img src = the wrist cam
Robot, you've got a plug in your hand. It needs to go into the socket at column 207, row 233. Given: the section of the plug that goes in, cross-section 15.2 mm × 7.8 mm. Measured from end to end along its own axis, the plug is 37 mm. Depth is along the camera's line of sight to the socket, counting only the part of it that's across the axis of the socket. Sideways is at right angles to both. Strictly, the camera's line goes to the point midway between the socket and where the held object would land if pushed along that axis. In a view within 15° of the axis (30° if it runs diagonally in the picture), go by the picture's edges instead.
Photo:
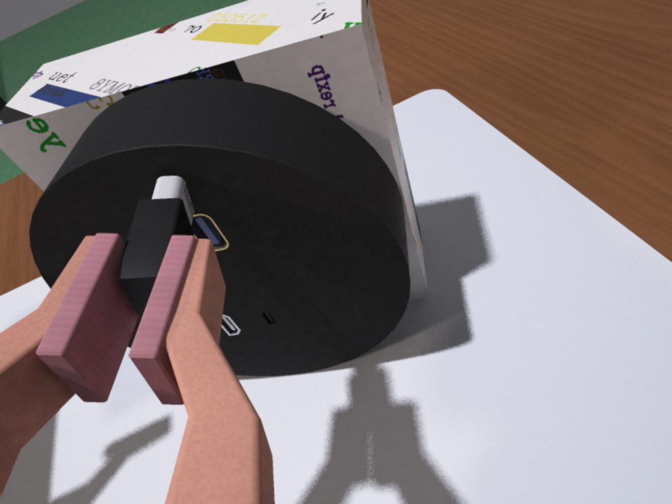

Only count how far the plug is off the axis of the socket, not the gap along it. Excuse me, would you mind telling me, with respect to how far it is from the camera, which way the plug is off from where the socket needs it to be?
Too near the camera
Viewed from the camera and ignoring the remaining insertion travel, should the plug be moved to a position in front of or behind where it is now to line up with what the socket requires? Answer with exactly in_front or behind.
behind
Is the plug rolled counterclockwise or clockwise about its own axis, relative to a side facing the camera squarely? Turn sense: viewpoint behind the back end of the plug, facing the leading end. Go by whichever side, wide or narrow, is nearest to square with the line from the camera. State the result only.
Counterclockwise
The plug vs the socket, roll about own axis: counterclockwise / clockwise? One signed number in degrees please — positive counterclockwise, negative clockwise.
-16.6
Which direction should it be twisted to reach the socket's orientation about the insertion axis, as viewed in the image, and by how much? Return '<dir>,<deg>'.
counterclockwise,16.6
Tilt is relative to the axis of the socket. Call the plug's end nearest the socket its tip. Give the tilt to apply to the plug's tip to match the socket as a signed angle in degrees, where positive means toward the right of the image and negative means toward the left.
+5.4°
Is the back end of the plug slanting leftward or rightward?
It slants rightward.
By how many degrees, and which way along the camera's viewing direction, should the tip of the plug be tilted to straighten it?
3.5° toward the camera
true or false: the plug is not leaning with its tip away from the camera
false
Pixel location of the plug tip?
(176, 196)
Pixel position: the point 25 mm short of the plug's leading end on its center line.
(161, 262)
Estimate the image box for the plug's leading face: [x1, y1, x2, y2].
[154, 174, 195, 216]
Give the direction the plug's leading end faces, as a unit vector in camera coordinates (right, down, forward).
[-0.08, -0.75, 0.66]
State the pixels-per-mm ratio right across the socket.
3.2
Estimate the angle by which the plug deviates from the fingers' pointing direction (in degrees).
6.4 deg
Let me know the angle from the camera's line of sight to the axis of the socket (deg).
49.3 deg
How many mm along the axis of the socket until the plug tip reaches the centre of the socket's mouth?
2.5 mm
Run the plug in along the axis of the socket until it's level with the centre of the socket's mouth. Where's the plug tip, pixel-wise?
(178, 190)
